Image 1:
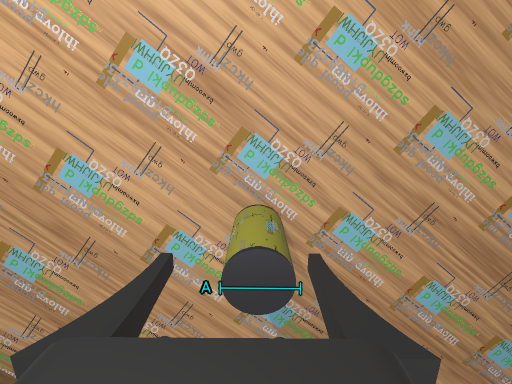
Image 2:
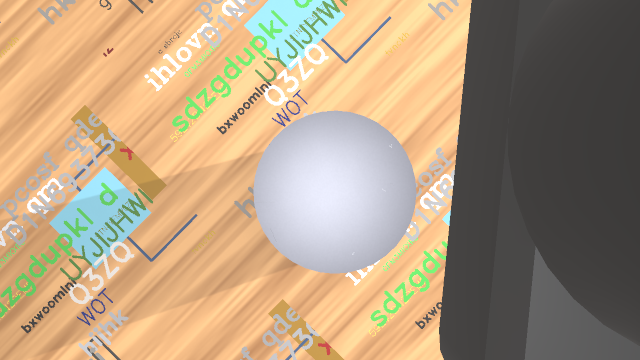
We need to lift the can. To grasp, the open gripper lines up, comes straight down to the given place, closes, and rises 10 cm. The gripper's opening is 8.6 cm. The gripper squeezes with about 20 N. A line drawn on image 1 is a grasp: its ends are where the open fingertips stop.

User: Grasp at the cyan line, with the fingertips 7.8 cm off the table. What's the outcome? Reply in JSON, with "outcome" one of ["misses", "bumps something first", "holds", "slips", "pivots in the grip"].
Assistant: {"outcome": "slips"}
